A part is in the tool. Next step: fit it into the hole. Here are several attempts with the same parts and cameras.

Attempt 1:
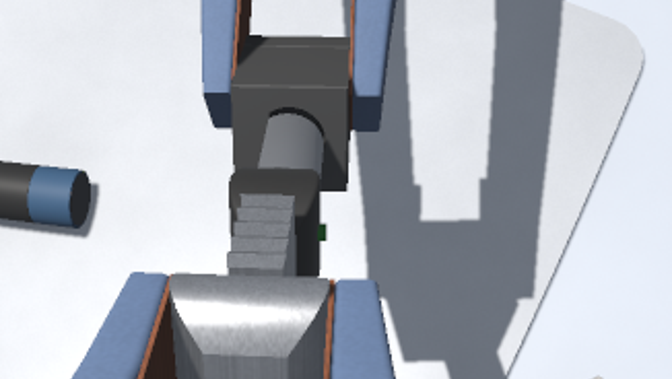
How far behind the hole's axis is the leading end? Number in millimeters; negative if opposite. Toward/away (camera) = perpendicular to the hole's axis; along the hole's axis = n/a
0.0
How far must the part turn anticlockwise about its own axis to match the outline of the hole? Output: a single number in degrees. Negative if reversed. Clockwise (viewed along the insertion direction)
0.0
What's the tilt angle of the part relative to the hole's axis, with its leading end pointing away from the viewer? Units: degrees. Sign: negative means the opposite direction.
0.0
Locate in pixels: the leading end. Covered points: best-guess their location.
(289,144)
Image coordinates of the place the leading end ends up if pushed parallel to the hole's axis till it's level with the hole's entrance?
(289,139)

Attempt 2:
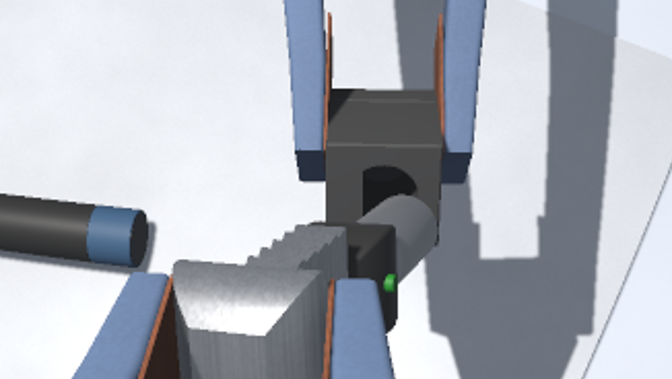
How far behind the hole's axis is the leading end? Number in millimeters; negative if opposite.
4.3
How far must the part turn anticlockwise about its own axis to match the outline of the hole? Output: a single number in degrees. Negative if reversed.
-5.1
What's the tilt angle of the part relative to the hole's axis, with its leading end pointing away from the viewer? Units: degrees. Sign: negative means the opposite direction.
13.8
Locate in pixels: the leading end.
(405,227)
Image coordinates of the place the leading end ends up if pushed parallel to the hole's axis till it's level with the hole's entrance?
(404,215)
